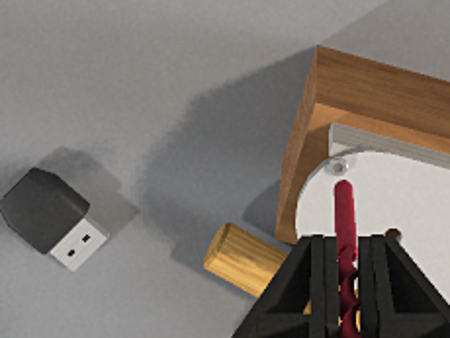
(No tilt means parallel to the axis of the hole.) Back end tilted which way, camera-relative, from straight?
Toward the camera.

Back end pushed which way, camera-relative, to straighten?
Away from the camera.

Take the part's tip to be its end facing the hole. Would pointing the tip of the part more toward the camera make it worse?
No

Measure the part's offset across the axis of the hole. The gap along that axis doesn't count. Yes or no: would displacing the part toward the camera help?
No

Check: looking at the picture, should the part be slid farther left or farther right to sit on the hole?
Farther right

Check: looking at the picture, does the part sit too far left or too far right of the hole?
Too far left

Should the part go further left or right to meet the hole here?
right
